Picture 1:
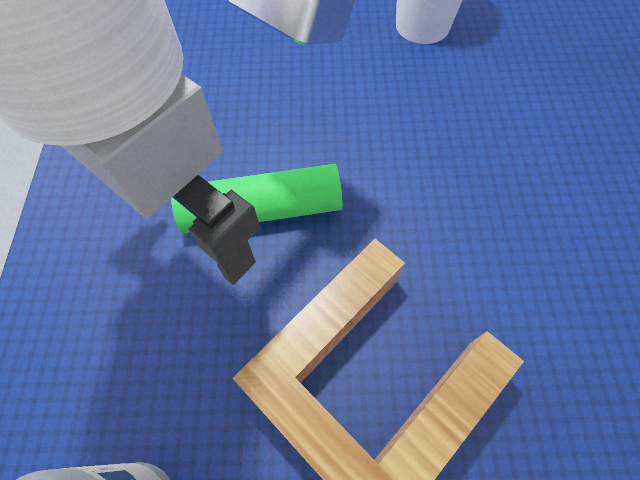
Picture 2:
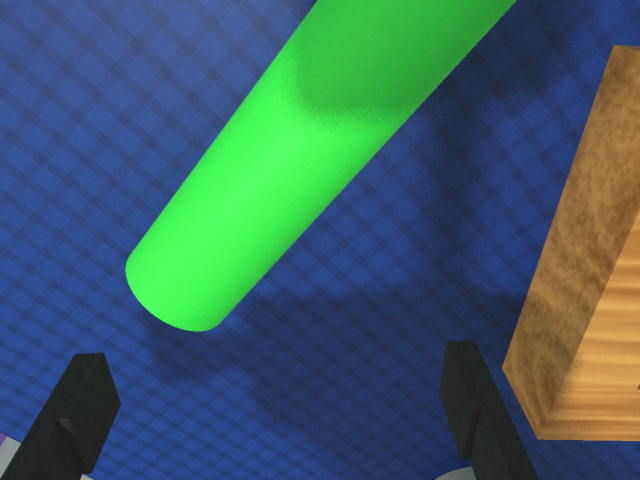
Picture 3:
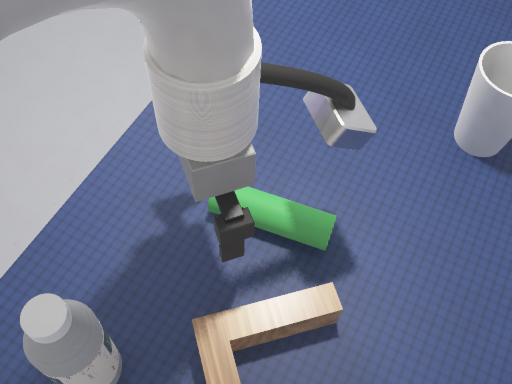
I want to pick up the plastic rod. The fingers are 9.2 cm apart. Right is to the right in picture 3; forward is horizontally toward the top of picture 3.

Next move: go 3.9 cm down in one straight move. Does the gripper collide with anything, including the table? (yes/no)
no
